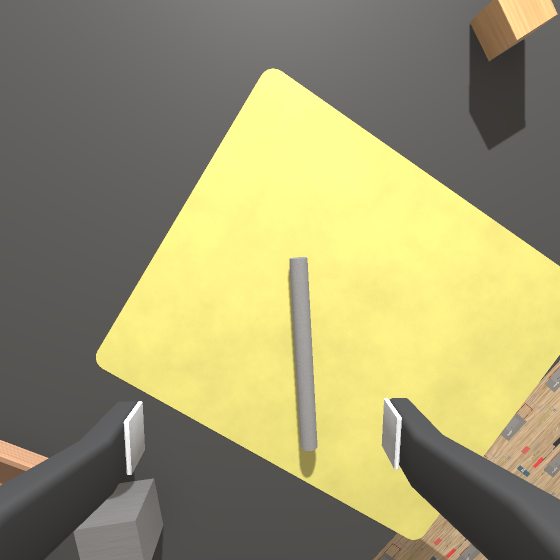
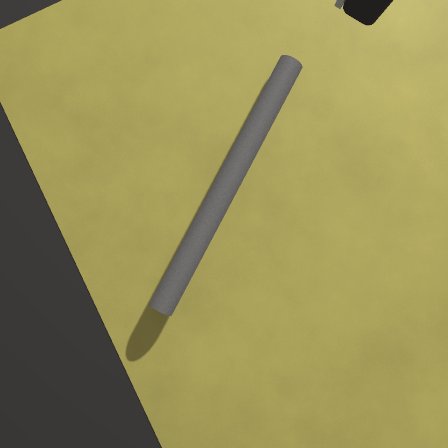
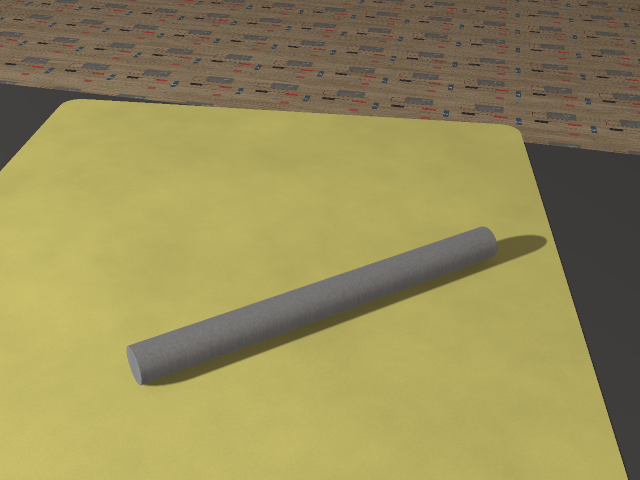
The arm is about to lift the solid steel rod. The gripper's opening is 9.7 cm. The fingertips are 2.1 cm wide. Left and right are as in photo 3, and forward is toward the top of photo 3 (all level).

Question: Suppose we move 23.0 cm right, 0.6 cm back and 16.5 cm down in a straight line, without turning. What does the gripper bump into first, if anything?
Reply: The steel cube
